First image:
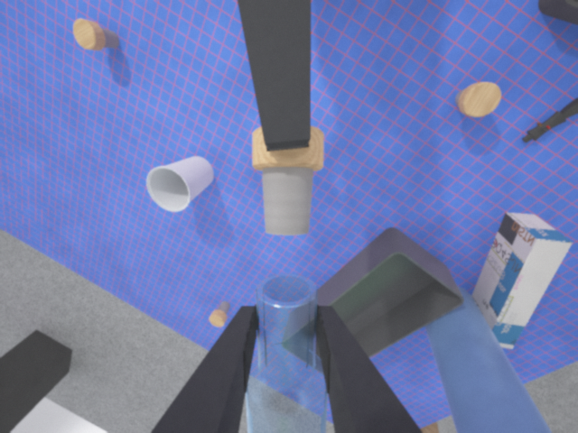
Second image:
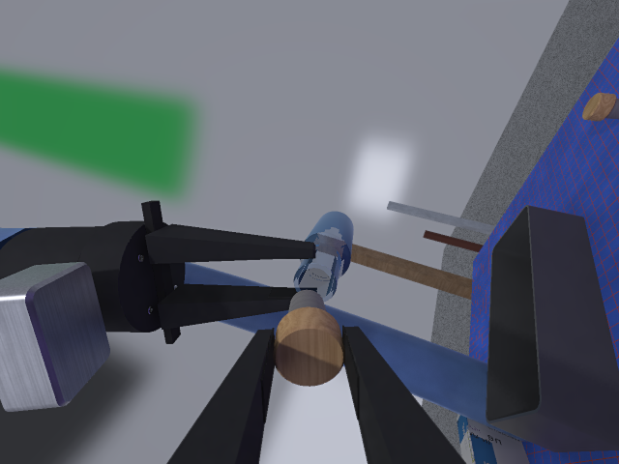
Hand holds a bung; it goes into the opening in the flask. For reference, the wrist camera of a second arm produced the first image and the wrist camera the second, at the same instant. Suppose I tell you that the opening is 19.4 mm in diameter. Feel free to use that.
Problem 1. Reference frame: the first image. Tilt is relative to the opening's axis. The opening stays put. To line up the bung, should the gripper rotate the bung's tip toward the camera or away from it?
Rotate the tip 12° away from the camera.

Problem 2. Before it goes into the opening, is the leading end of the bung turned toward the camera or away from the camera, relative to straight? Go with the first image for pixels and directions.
toward
